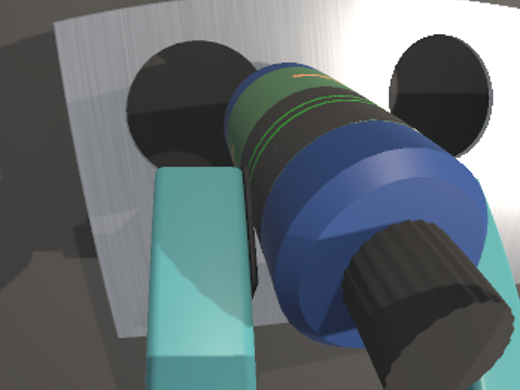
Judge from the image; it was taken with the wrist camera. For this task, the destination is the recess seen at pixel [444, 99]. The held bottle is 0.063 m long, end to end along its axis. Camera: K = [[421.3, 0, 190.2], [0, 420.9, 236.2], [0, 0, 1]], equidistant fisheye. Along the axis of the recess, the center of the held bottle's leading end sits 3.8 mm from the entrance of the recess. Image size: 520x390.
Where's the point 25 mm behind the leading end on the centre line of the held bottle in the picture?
(323, 169)
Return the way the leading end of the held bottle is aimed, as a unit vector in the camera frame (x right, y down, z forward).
[-0.04, -0.53, 0.85]
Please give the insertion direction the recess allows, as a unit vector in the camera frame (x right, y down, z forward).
[0.01, -0.41, 0.91]
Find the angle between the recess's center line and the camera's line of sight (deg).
33°
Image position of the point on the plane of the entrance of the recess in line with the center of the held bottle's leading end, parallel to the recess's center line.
(281, 119)
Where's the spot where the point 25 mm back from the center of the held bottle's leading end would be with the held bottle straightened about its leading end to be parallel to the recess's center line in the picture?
(317, 147)
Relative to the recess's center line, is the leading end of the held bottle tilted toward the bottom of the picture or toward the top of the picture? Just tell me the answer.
Up
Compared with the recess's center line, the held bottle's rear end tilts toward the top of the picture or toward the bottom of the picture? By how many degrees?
Down, 7°
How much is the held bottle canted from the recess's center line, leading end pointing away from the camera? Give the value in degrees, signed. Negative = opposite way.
-5
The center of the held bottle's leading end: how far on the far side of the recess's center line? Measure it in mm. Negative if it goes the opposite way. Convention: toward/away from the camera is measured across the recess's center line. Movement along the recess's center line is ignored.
-37
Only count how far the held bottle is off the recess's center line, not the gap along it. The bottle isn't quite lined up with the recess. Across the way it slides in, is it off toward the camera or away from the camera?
toward
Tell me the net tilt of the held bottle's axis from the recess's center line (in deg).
9°
